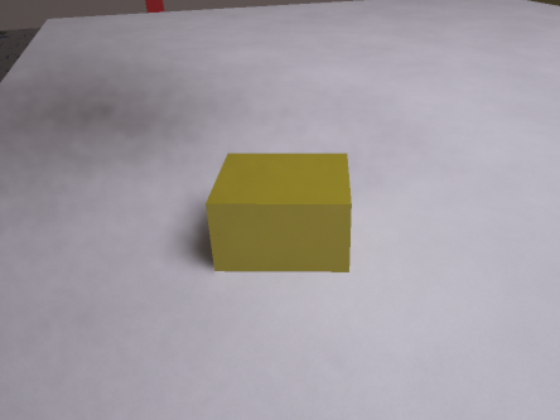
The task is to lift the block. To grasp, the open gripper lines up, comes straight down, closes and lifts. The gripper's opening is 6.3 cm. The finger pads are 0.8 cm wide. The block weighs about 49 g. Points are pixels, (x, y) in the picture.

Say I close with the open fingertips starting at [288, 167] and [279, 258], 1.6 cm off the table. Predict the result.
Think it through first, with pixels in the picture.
Way in: clear.
The fingers overlap it by 1.2 cm from their tips.
Width at the pads: 3.8 cm
Once gripped, the pads press on it head-on.
Weight: about 49 g
Center of mass: [284, 208], 0.1 cm horizontally from the middle of where it's gripped
The pads can hold that.
Answer: It's held firmly, and lifts cleanly.
